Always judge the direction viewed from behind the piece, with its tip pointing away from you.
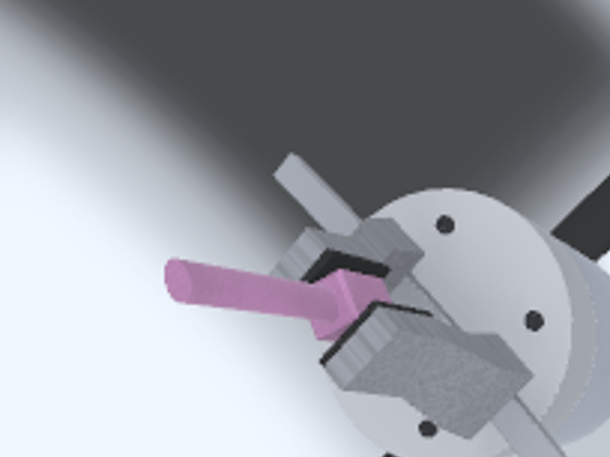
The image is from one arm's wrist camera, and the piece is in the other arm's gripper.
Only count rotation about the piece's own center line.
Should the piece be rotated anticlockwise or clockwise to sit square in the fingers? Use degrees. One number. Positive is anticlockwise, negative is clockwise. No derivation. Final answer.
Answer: -20
